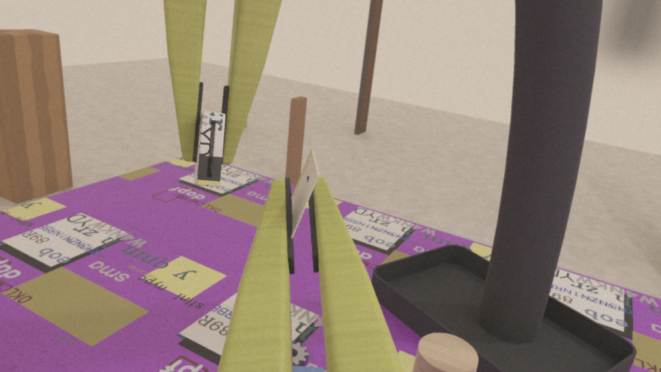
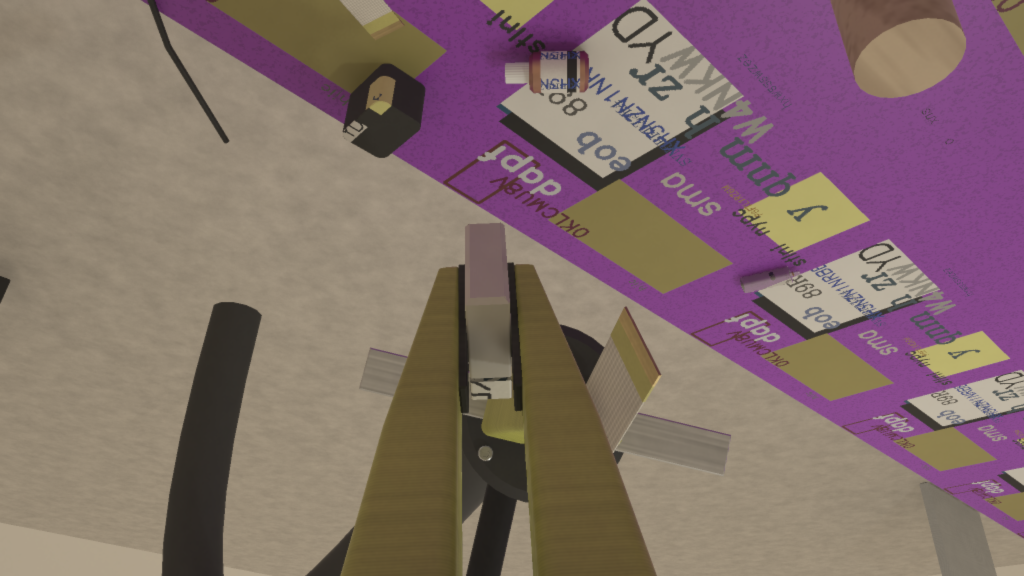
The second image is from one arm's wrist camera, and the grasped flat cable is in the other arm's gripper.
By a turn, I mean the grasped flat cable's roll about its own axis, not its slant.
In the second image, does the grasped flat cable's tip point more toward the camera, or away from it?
Toward

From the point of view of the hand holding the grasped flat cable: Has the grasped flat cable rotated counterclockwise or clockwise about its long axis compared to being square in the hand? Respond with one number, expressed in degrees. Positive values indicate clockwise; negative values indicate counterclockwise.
+26

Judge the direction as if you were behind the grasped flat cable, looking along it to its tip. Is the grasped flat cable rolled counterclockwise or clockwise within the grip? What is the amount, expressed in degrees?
Clockwise, 26 degrees

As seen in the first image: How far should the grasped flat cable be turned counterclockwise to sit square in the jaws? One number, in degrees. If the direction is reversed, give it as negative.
+26
